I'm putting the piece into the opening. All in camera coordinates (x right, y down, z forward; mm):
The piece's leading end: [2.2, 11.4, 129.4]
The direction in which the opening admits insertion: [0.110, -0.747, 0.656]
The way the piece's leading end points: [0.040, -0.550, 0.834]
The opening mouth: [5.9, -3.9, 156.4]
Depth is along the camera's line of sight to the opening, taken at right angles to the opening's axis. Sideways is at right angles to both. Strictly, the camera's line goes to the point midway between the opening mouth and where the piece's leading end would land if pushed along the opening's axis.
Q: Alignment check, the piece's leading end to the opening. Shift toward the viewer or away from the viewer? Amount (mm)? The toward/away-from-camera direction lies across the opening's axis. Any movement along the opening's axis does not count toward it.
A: away, 10.2 mm

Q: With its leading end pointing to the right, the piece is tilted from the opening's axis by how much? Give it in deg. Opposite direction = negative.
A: -3

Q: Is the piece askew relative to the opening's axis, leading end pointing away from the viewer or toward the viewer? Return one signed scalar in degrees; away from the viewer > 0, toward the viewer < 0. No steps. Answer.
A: +16

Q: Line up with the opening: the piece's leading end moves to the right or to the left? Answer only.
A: right
